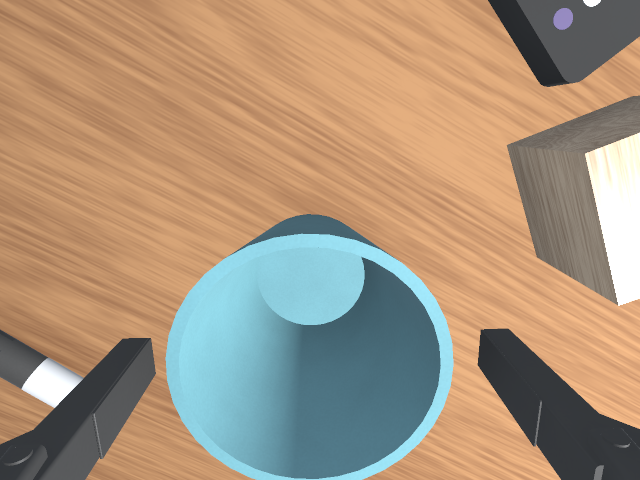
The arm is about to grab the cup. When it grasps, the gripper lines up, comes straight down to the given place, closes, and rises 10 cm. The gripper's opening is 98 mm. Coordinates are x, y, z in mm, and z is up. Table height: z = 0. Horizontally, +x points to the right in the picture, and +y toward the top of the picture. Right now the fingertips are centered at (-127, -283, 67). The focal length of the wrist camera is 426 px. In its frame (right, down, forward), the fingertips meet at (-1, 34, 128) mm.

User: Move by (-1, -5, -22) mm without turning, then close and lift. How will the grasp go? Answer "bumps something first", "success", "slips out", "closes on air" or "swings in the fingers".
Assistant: success

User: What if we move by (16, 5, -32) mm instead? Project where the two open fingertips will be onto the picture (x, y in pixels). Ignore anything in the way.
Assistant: (225, 298) and (489, 292)
